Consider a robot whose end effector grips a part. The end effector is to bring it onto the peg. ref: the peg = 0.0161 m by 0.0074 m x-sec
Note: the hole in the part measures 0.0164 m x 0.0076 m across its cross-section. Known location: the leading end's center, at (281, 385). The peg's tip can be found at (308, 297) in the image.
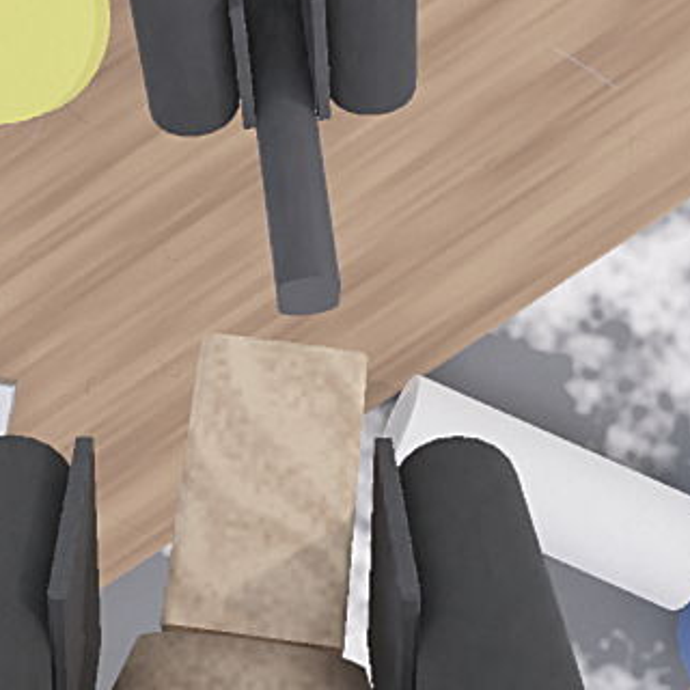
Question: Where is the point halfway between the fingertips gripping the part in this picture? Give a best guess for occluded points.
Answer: (233, 541)
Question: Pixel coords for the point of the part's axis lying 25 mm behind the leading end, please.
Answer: (248, 681)
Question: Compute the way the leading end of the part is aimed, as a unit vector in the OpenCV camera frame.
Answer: [0.13, -0.84, 0.53]
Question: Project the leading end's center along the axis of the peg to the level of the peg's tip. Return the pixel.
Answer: (260, 213)
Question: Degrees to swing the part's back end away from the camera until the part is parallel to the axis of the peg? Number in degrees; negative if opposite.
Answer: 8
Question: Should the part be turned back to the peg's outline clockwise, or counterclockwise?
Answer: counterclockwise
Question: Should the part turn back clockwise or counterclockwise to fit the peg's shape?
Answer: counterclockwise
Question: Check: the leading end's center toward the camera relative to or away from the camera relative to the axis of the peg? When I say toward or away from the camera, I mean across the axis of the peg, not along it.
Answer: Toward
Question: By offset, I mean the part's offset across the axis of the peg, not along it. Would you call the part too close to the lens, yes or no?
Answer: Yes
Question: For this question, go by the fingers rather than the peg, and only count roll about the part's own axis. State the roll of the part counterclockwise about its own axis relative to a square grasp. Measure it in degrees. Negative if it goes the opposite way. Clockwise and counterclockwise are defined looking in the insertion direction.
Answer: 0
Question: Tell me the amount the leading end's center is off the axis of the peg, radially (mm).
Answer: 31.9 mm
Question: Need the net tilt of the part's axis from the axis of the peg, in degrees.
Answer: 15 deg
